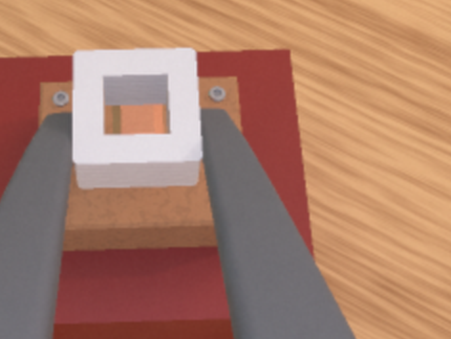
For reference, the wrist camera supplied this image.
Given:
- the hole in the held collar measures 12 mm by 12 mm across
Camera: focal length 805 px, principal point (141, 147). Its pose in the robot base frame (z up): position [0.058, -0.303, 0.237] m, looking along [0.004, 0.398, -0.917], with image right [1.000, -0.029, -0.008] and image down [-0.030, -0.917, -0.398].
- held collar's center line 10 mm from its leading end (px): (136, 110)
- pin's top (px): (137, 117)
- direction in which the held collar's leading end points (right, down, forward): [0.00, 0.40, 0.92]
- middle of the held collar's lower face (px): (136, 132)
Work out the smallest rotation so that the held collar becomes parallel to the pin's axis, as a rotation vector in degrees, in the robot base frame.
[0, -1, 0]
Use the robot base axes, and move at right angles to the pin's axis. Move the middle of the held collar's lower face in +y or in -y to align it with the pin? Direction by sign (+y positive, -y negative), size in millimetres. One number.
11.9
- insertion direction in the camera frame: [0.01, 0.40, 0.92]
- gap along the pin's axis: 18.1 mm
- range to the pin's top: 17.9 cm
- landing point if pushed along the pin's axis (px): (137, 167)
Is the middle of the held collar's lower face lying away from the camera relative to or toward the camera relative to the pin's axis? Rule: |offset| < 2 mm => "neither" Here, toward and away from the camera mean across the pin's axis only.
toward
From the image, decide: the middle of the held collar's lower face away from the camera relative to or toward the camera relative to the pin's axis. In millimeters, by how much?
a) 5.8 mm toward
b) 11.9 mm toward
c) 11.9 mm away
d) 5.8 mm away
b
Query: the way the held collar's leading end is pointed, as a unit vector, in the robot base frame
[-0.01, 0.00, -1.00]
